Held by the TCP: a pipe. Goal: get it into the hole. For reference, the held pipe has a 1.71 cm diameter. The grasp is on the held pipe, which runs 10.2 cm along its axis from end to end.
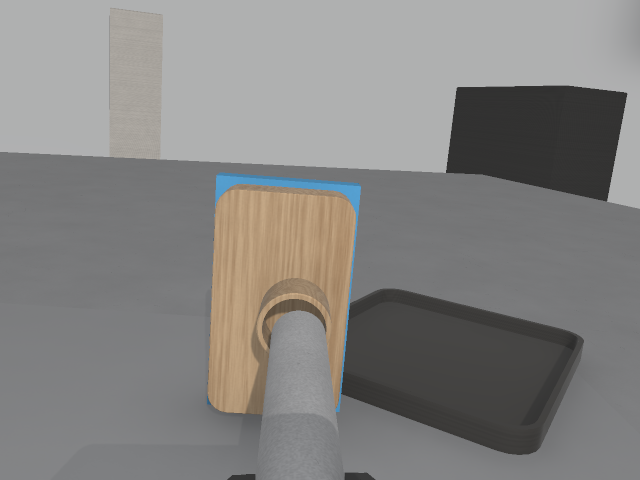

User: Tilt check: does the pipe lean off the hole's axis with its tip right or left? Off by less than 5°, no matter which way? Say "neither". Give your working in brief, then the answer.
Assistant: Tip at (298, 336)
50 mm back along its center line: (299, 419)
If it were straight, that would be at (296, 419)
The difference has a component of 2.9 px right
At about 4.35 px/mm, that's 2.9 / 4.35 = 0.7 mm
Its rear end leans asin(0.7 / 50) = 1° that way, so its tip points left
Final answer: neither
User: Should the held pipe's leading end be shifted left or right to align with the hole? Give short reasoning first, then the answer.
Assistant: Tip at (298, 336), hole at (294, 329)
Gap along the axis ≈ 1.6 mm
Pushed straight in, it lands at (298, 334)
Its miss has a component of 4.5 px right
Scale that way ≈ 3.16 px/mm
Offset = 4.5 / 3.16 = 1.4 mm
Final answer: left
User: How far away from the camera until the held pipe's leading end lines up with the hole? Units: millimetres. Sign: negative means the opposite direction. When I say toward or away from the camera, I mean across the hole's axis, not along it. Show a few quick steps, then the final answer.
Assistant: Tip at (298, 336), hole at (294, 329)
Gap along the axis ≈ 1.6 mm
Pushed straight in, it lands at (298, 334)
Its miss has a component of 4.8 px away from the camera
Scale that way ≈ 2.97 px/mm
Offset = 4.8 / 2.97 = 1.6 mm
Final answer: -1.6
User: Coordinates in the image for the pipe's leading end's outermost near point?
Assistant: (299, 310)
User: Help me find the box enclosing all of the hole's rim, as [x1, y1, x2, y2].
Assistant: [262, 298, 326, 359]
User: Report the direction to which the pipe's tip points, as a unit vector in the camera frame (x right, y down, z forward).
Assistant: [-0.05, -0.22, 0.98]
